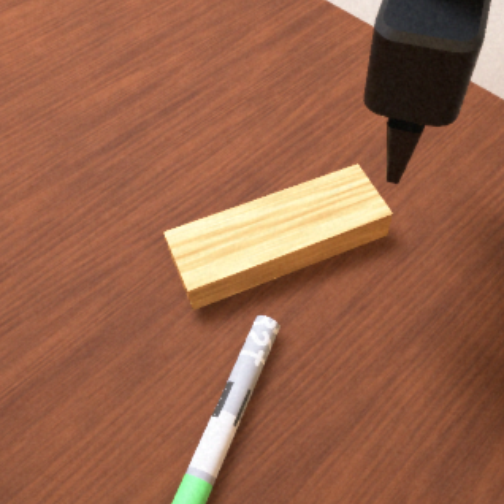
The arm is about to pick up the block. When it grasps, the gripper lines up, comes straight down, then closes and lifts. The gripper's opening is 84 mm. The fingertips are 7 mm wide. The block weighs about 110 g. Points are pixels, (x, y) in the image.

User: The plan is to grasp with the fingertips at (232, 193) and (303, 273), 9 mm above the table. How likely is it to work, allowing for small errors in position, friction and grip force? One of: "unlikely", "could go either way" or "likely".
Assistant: likely
